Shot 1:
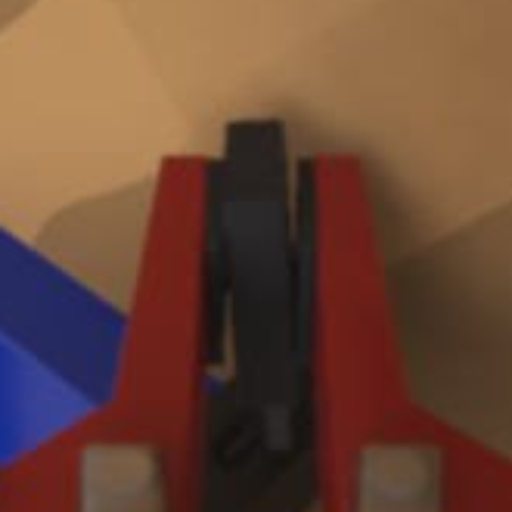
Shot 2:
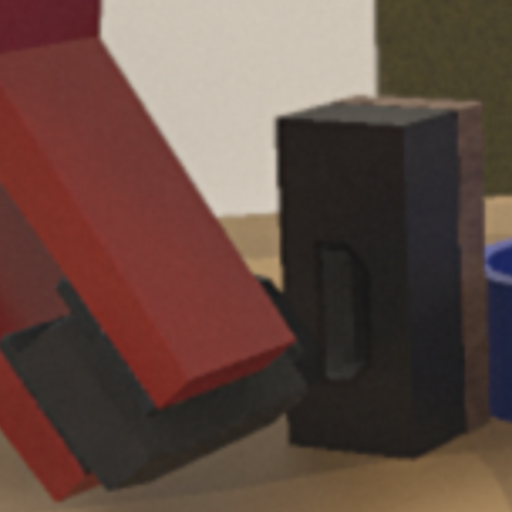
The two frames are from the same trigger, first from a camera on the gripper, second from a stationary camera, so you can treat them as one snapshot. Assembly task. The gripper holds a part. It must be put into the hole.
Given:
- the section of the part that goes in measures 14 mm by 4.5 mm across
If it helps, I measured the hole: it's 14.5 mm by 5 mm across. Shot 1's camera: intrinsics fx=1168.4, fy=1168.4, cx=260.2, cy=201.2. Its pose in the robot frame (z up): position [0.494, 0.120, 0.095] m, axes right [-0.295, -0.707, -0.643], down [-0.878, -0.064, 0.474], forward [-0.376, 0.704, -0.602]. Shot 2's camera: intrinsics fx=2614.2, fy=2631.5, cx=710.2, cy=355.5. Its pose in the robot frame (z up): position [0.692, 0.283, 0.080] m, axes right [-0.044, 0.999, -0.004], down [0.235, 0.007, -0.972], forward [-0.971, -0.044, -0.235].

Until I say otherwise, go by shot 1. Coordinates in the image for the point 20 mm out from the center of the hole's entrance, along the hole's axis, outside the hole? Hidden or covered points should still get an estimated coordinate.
(245, 318)

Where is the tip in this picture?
(272, 409)

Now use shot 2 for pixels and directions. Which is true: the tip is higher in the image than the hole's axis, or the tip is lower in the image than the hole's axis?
higher

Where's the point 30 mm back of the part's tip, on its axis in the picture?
(132, 387)

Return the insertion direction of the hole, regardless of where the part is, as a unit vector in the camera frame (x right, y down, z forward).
[0.39, -0.22, 0.89]

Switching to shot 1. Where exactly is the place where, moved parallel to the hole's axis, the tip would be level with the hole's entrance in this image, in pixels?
(273, 441)

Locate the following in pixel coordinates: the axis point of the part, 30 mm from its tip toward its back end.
(258, 223)

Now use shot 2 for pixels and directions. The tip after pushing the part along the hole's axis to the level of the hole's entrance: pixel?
(314, 313)

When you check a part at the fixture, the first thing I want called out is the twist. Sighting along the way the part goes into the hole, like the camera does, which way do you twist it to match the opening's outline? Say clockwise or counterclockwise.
clockwise

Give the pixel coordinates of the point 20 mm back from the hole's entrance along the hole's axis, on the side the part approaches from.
(245, 354)

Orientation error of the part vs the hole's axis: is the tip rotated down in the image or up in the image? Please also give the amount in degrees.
up, 0.7°

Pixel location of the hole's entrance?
(343, 315)

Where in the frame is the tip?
(285, 325)

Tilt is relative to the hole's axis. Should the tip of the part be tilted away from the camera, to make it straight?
No

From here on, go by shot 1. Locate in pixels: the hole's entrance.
(250, 428)

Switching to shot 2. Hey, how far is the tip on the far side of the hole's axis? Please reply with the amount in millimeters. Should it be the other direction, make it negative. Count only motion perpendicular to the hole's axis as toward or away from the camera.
4
